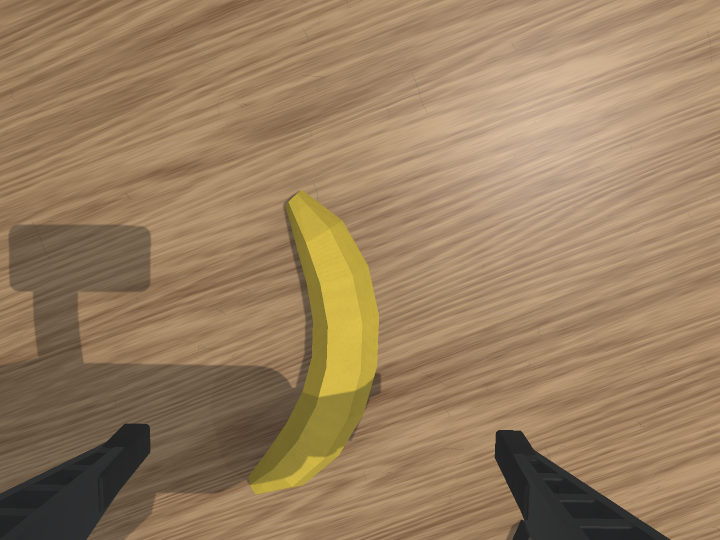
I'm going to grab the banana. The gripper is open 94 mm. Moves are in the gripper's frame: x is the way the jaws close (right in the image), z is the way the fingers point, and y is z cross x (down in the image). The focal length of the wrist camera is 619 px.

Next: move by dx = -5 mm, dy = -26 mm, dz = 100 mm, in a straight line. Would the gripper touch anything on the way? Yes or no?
No

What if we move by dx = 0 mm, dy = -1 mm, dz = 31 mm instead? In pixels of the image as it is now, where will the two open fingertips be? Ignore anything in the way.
(183, 397) and (474, 403)

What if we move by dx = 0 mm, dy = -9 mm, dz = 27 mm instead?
(178, 375) and (478, 380)
